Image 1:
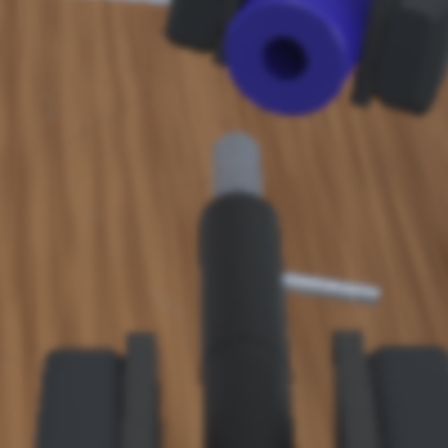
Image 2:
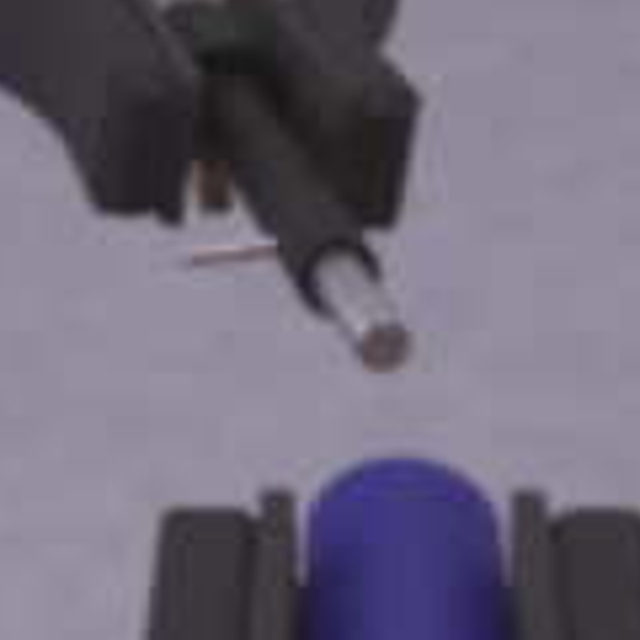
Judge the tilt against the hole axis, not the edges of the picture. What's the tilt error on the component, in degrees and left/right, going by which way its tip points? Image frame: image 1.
16° left
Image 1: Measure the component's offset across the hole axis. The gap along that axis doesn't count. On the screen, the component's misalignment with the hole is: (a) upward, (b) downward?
(b) downward
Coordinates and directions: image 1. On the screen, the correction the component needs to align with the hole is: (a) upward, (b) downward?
(a) upward
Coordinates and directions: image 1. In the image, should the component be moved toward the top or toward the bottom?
Top
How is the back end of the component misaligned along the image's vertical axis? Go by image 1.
Tilted down
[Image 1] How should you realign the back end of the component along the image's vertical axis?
Tilt it up
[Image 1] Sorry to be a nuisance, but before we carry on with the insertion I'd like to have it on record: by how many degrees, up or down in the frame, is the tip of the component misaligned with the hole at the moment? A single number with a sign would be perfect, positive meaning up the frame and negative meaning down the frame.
+8°
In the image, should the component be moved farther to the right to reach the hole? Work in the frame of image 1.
No
